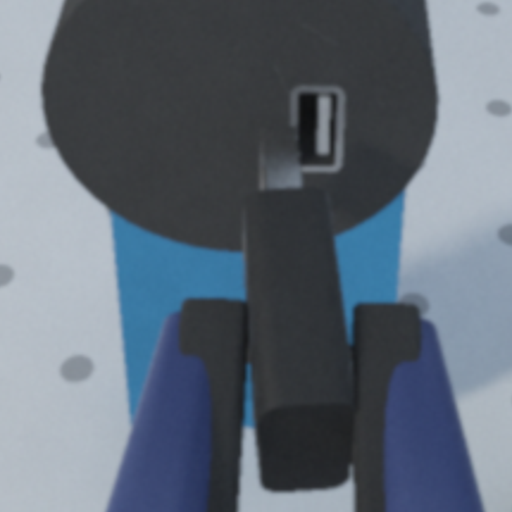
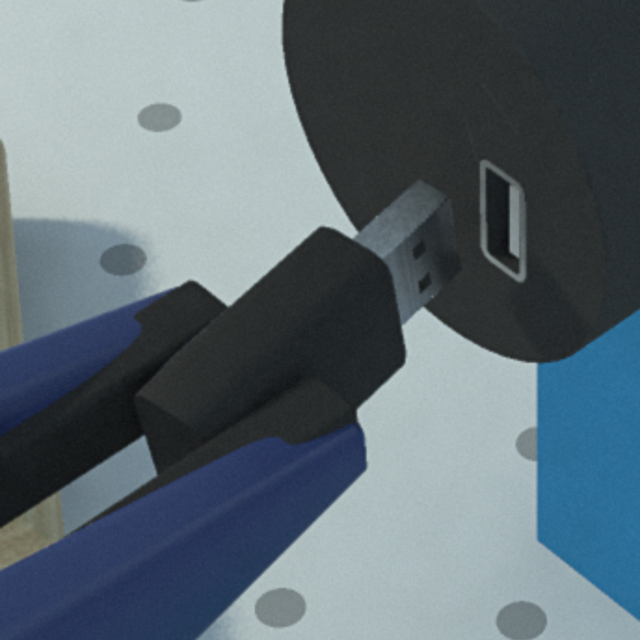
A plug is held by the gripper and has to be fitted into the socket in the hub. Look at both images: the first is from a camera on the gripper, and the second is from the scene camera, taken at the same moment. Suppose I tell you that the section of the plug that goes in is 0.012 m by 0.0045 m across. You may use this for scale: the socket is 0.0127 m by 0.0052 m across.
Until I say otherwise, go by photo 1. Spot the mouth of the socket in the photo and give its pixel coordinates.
(316, 129)
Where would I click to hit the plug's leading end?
(277, 157)
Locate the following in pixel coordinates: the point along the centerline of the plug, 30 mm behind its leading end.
(298, 367)
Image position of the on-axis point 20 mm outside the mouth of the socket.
(316, 243)
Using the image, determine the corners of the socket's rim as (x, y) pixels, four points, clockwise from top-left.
(297, 91), (338, 92), (335, 167), (296, 166)
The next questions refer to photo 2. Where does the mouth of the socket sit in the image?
(502, 221)
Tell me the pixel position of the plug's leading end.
(441, 224)
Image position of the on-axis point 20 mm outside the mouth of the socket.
(359, 313)
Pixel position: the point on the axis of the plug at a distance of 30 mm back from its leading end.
(246, 403)
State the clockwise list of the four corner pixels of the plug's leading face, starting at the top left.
(419, 176), (451, 195), (463, 270), (431, 252)
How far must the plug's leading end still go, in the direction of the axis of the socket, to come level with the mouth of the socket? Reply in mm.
4.3 mm
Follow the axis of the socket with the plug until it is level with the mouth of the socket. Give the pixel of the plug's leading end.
(471, 205)
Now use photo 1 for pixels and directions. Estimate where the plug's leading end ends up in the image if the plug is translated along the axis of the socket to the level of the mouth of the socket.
(278, 135)
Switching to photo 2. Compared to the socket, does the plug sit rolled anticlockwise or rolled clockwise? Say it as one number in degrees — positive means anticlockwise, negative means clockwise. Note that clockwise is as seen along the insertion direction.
0
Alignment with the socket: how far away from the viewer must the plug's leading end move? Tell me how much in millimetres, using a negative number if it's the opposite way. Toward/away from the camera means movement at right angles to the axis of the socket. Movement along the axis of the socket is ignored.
-3.9
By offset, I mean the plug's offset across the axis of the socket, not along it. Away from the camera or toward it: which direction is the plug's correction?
Toward the camera.
